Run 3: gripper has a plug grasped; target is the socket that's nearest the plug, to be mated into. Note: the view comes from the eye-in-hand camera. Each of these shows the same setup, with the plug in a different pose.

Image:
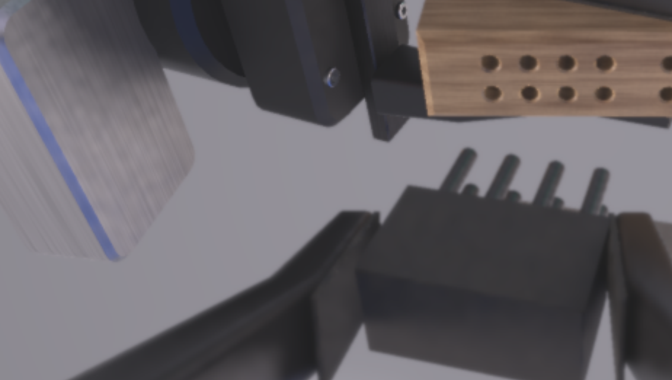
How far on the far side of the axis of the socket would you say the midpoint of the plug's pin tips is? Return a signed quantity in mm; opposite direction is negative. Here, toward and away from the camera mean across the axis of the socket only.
-2

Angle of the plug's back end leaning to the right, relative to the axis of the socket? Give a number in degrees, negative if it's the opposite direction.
-13.0

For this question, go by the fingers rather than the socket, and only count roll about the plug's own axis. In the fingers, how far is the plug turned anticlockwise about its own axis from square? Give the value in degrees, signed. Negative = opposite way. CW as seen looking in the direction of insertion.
-0.7

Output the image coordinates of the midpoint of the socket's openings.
(547, 79)

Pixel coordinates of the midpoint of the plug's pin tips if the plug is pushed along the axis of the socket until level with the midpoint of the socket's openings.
(541, 73)

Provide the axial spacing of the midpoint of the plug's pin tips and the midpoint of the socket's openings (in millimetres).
33

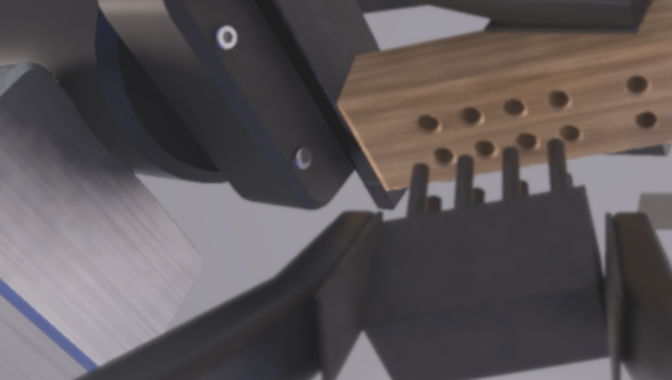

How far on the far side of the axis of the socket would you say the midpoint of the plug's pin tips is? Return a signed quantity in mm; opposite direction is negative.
5

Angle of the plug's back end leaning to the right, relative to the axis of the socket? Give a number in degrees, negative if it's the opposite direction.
5.4

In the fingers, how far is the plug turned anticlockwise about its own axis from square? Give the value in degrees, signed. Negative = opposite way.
10.0

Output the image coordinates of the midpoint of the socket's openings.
(499, 130)

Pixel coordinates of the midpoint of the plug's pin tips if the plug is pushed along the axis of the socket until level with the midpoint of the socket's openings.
(496, 151)

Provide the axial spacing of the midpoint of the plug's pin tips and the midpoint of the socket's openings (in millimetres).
6

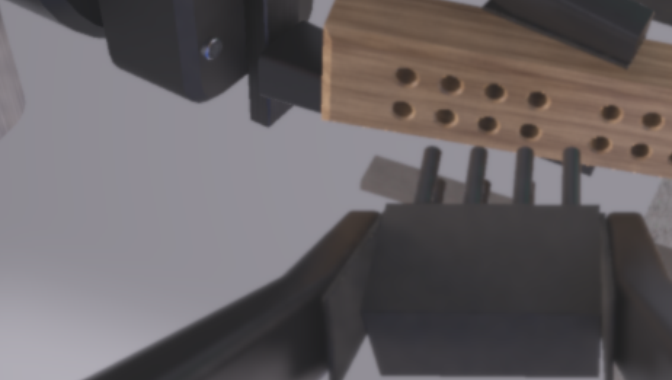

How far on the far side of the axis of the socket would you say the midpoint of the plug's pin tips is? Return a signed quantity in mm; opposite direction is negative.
3

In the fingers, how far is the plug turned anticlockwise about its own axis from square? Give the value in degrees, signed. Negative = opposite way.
0.0

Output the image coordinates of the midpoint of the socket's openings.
(469, 106)

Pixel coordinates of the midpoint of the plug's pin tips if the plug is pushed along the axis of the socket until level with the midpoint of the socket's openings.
(508, 123)

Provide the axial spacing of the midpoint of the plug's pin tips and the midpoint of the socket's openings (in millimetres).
12

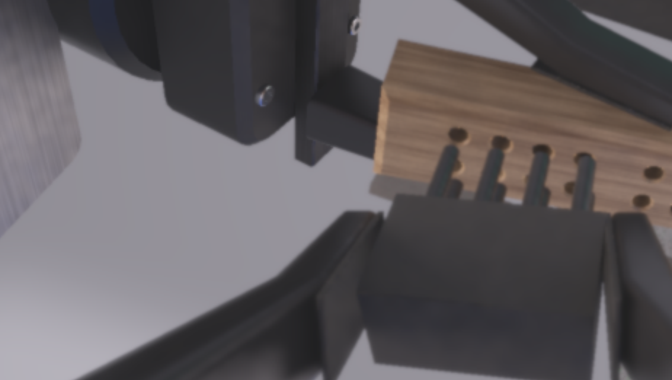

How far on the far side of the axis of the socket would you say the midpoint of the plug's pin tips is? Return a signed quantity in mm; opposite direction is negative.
-6

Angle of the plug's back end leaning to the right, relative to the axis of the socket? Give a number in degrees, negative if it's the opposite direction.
-5.5

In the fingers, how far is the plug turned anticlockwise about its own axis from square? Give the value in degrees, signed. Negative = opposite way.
-0.1

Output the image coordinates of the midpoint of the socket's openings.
(517, 163)

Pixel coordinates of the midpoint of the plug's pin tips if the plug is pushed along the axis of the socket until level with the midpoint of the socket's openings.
(523, 140)

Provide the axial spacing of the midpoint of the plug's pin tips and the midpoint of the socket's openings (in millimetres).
9

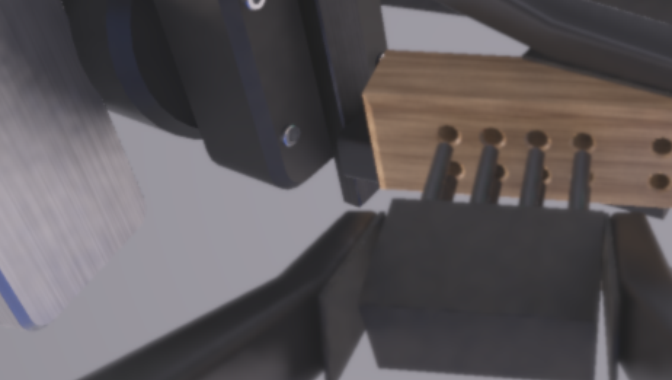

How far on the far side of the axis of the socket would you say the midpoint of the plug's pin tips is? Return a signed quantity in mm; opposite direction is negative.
0

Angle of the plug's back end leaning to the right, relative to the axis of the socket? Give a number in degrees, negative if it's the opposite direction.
1.8

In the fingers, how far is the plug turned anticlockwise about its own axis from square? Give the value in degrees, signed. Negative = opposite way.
0.3

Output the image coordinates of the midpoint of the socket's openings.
(515, 157)

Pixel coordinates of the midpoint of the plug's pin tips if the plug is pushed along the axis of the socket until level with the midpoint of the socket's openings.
(517, 158)

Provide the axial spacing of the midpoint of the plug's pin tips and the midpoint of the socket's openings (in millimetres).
3
